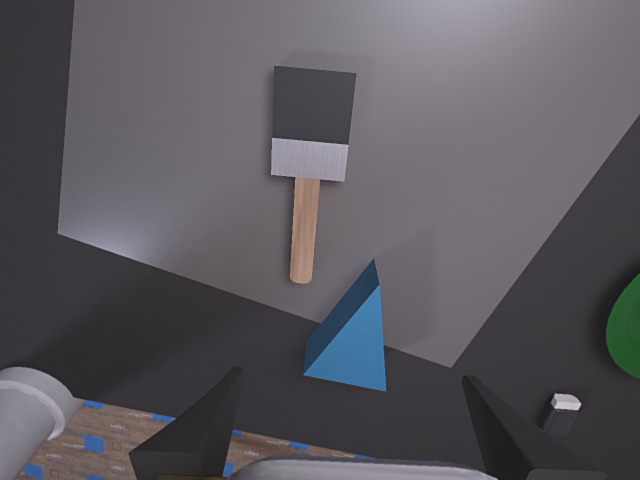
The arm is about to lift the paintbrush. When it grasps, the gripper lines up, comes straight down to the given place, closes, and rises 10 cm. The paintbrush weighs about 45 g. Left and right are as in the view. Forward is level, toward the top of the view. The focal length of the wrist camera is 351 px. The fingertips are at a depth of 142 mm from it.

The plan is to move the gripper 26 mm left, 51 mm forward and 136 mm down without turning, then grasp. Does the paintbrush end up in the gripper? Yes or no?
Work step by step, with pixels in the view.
Open fingertips: [246, 168] and [372, 170]
Their height above the table: 20 mm
Way in: clear.
Between the pads: nothing. They close 7 mm short of it.
Answer: No

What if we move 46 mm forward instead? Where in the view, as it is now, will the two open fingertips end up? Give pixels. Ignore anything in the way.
[232, 273] and [484, 281]

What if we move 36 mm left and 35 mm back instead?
[173, 425] and [368, 434]

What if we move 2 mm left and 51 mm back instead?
[249, 452] and [438, 461]

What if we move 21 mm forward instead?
[239, 328] and [472, 336]

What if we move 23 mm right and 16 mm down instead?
[304, 345] and [504, 352]

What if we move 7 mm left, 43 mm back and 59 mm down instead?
[262, 349] and [407, 355]

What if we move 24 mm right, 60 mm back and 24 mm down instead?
[308, 421] and [474, 428]

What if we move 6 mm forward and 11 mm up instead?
[235, 381] and [475, 390]
